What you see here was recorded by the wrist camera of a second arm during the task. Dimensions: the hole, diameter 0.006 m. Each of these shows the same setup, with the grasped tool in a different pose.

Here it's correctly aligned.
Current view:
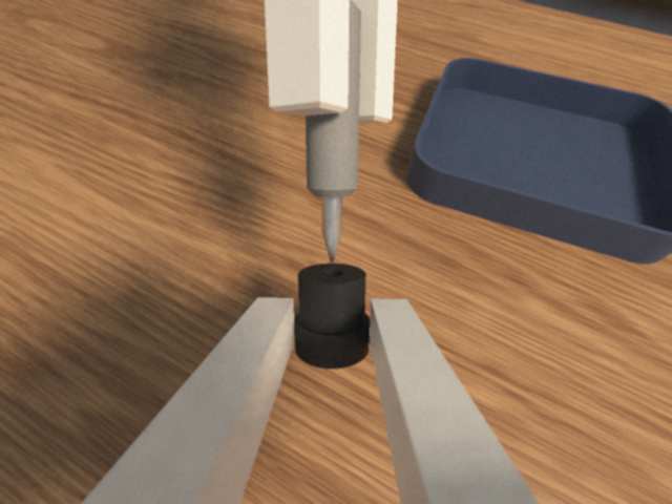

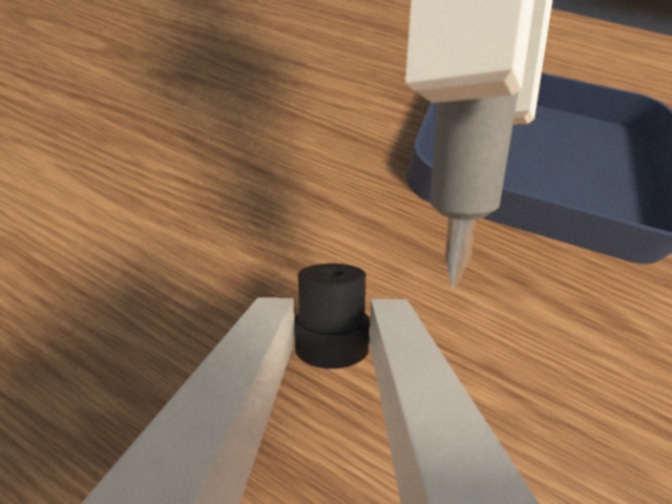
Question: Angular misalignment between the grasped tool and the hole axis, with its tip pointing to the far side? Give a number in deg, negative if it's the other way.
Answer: 10

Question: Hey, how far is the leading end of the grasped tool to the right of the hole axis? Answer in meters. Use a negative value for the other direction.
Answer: 0.0305

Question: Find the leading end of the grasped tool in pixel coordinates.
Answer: [453, 288]

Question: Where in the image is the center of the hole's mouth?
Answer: [332, 272]

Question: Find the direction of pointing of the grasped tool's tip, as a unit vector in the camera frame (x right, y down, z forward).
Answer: [0.05, 0.90, 0.44]

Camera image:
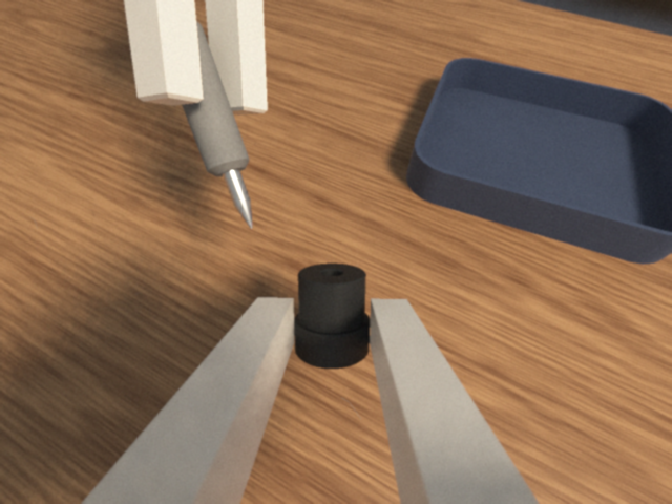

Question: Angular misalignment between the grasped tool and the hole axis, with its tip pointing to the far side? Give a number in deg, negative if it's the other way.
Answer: -8

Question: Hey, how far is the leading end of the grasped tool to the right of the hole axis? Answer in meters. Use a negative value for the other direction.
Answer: -0.0233

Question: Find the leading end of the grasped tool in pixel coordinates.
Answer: [251, 228]

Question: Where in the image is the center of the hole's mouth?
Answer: [332, 272]

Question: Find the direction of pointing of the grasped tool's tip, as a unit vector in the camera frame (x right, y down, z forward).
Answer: [0.31, 0.94, 0.17]

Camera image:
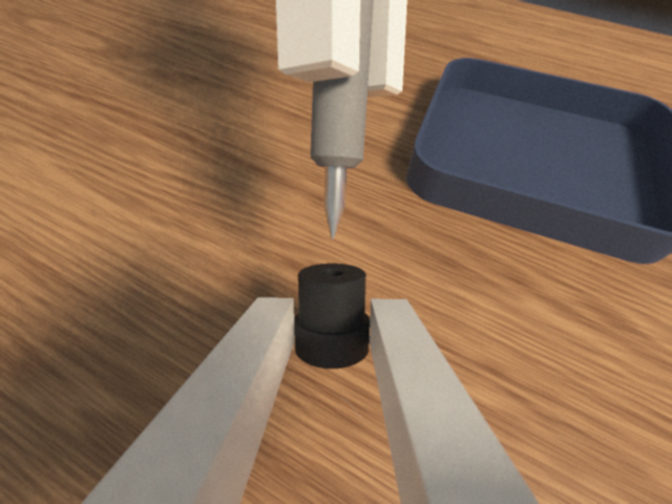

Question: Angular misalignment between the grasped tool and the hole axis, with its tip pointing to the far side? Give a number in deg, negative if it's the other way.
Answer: -4

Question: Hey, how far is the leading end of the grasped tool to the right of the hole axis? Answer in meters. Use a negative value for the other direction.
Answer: 0.0001

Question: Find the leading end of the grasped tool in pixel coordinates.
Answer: [332, 238]

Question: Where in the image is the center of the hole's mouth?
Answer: [332, 272]

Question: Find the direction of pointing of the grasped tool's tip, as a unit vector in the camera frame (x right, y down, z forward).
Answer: [-0.05, 0.98, 0.21]
